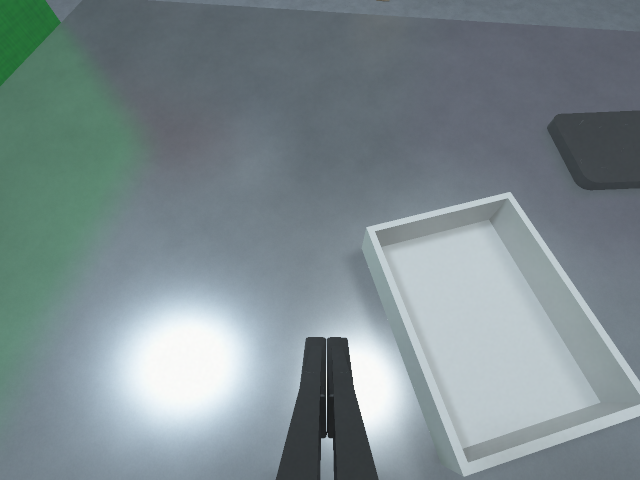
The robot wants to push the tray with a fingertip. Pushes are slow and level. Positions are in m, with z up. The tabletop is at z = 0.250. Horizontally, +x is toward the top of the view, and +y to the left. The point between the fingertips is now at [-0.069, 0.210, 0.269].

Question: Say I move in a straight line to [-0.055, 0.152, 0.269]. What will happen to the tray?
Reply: It slides along with almost no turn.

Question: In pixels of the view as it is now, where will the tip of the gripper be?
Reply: [431, 326]

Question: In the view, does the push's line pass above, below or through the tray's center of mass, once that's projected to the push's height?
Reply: Through it
